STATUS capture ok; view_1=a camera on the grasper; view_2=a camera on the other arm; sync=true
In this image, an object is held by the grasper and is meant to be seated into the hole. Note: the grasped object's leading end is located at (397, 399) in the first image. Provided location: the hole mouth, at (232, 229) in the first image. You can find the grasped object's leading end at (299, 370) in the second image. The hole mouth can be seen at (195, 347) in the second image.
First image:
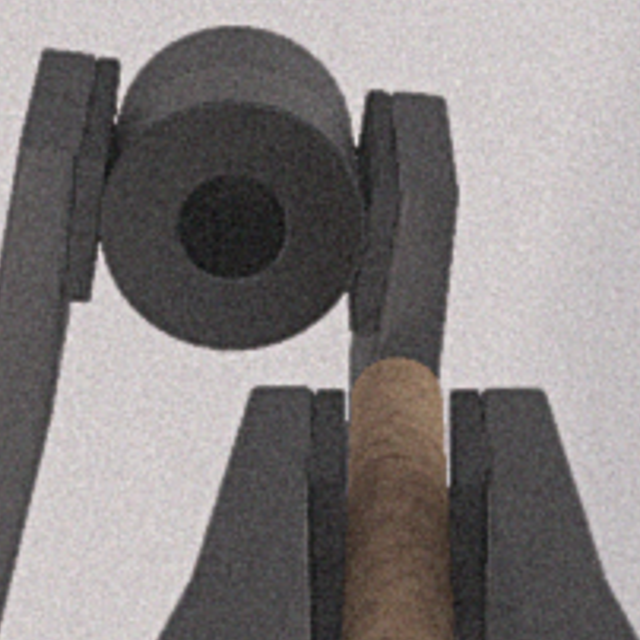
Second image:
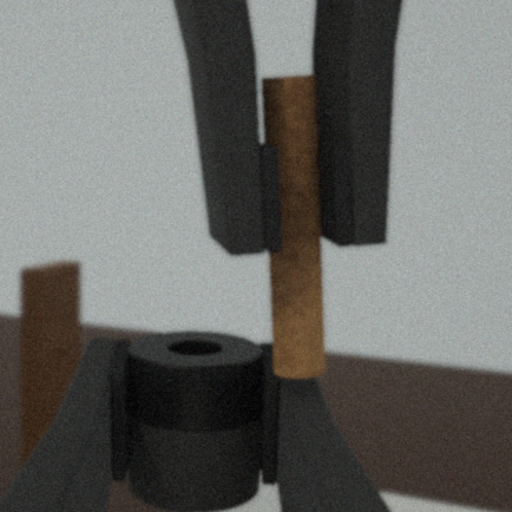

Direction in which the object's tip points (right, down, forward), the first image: [0.07, -0.31, 0.95]
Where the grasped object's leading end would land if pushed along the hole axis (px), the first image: (397, 397)
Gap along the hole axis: 0 mm
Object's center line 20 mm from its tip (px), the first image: (397, 513)
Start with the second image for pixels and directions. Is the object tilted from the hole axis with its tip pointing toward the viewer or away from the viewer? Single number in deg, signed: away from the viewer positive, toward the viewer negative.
1
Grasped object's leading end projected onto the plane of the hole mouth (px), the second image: (299, 373)
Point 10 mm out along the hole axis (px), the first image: (231, 274)
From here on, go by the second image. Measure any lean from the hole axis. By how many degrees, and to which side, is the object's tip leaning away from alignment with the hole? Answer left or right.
4 degrees, right
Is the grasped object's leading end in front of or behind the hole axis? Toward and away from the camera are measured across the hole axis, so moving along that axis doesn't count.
In front
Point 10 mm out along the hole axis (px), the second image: (195, 288)
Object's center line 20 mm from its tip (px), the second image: (294, 239)
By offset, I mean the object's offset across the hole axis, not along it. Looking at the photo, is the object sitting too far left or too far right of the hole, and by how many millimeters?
Too far right, 16 mm
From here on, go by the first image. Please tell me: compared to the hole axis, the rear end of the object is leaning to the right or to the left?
Left
